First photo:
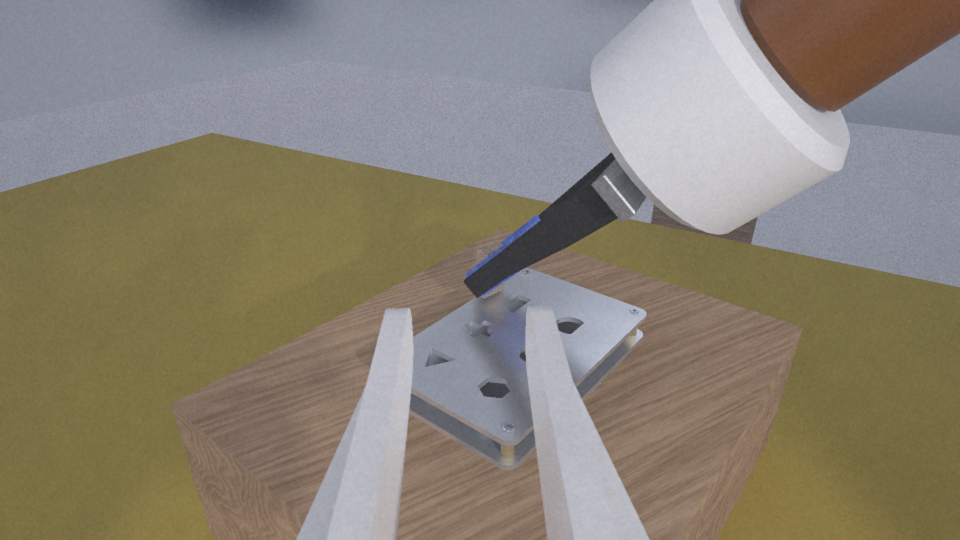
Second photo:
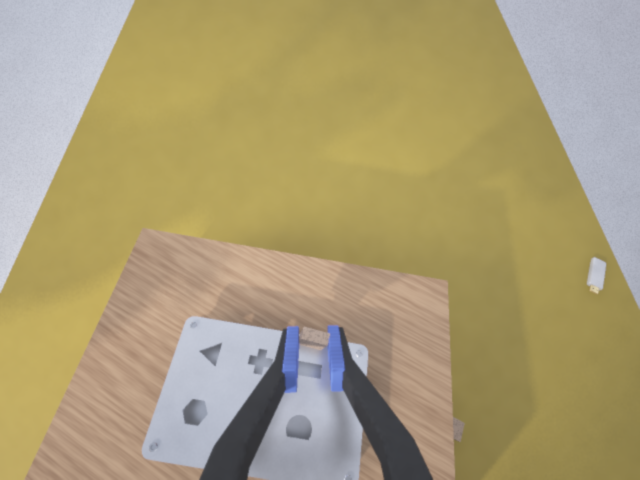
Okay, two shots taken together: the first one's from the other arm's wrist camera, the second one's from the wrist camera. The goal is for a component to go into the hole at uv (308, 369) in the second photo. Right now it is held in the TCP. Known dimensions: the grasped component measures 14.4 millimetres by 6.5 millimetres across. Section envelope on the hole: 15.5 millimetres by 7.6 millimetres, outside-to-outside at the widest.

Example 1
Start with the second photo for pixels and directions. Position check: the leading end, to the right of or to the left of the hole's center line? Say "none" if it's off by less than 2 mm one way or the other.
none

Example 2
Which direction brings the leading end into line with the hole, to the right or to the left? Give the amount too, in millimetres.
Left, 0.7 mm

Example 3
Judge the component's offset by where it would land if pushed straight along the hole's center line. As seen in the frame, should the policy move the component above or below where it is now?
Below

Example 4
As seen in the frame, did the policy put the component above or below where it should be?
Above

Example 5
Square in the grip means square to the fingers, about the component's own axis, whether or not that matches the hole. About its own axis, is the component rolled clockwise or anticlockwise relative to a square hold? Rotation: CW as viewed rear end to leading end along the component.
Clockwise

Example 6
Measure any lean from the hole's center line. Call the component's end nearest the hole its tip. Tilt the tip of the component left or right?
Right

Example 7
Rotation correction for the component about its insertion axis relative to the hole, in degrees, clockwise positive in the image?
-4

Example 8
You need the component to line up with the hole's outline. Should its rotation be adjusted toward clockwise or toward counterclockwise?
It should be adjusted toward counterclockwise.

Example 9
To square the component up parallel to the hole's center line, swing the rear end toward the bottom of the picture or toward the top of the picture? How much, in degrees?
Up, 1 deg
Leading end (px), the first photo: [489, 291]
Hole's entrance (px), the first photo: [516, 303]
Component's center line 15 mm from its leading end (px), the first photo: [491, 264]
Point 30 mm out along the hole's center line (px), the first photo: [518, 248]
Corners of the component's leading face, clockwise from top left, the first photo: [474, 293], [494, 285], [503, 289], [484, 298]
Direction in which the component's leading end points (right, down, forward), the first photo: [-0.06, 0.90, 0.42]
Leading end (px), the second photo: [310, 341]
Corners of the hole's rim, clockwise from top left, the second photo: [296, 360], [322, 364], [320, 378], [294, 374]
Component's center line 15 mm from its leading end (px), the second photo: [313, 338]
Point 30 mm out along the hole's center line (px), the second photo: [311, 365]
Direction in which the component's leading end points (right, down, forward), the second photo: [-0.16, 0.42, 0.89]
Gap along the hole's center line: 1.7 mm
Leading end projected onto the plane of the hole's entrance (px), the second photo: [310, 342]
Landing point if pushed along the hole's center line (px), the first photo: [489, 294]

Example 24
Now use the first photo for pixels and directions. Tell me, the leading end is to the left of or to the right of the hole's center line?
Left

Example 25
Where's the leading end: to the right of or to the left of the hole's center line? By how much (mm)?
Left, 13.4 mm
